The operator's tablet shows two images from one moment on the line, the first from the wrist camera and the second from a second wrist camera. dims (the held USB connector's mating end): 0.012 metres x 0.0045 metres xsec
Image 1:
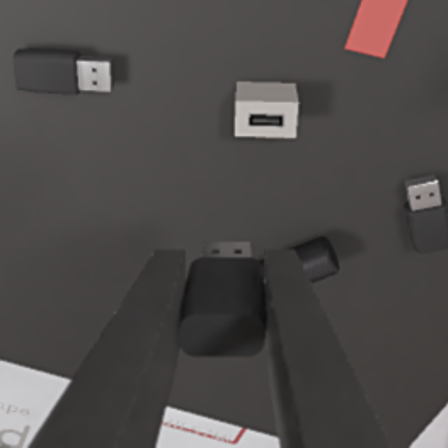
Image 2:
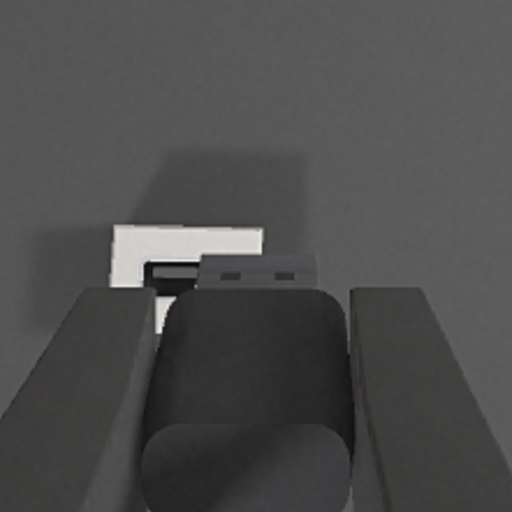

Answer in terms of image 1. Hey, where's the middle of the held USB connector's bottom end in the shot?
[227, 250]
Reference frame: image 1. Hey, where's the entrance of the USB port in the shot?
[266, 120]
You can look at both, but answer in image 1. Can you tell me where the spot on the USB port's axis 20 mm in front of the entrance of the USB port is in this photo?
[268, 154]
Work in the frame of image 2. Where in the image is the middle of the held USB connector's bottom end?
[259, 274]
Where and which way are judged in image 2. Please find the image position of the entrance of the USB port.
[185, 279]
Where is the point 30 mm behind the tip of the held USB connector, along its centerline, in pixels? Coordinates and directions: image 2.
[248, 442]
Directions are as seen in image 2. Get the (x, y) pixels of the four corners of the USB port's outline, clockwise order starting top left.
[144, 261], [228, 263], [226, 298], [142, 296]
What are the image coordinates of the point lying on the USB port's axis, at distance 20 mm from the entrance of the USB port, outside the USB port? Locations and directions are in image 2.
[175, 285]
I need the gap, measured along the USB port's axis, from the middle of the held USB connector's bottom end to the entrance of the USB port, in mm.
56.8 mm
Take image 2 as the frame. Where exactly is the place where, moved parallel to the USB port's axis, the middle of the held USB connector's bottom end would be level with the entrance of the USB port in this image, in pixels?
[262, 262]
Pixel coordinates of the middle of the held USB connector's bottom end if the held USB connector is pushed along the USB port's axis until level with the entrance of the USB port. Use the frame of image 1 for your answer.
[234, 125]
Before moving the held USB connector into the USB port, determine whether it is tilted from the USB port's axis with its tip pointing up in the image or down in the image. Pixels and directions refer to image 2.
up
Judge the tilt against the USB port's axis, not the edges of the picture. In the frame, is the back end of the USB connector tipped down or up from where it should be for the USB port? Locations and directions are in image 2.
down
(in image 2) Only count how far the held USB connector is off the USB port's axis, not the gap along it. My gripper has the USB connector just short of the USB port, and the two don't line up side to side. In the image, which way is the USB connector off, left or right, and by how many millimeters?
Right, 11.2 mm
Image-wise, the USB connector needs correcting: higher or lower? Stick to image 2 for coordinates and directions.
Lower
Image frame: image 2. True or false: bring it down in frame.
True
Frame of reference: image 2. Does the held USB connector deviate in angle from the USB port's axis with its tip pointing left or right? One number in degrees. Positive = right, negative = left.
+1
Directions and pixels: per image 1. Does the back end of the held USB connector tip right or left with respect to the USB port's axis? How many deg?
right, 1°
